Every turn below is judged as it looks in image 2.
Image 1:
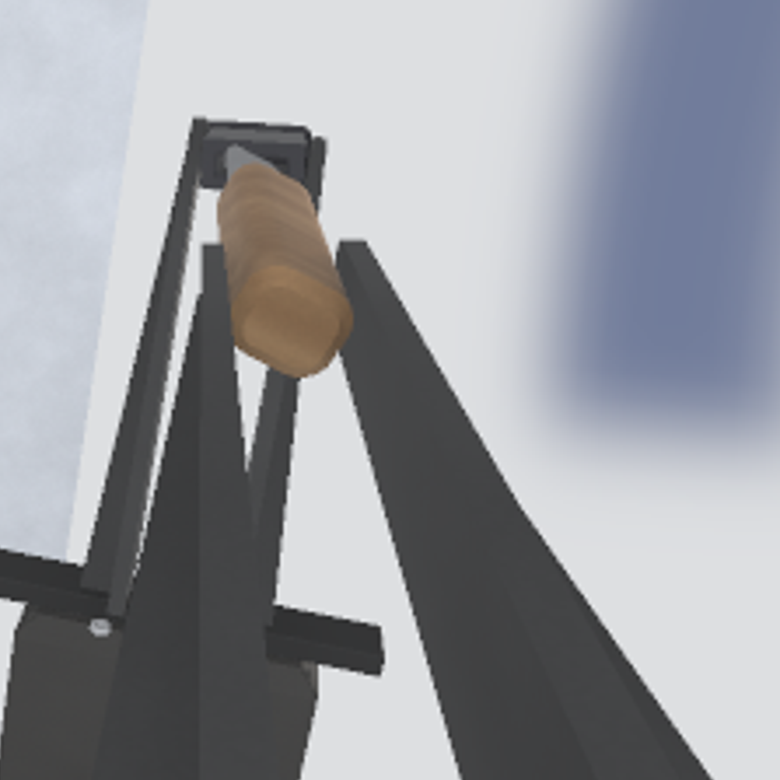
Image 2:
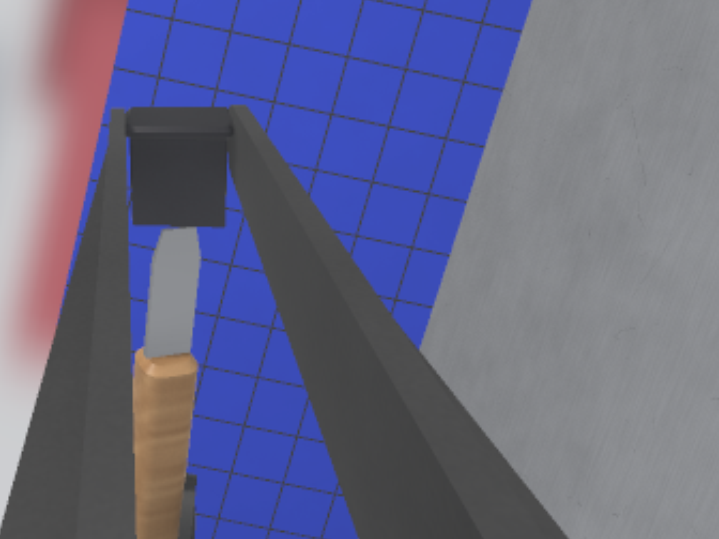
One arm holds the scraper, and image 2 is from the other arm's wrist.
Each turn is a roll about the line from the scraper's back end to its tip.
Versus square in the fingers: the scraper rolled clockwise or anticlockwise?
Anticlockwise
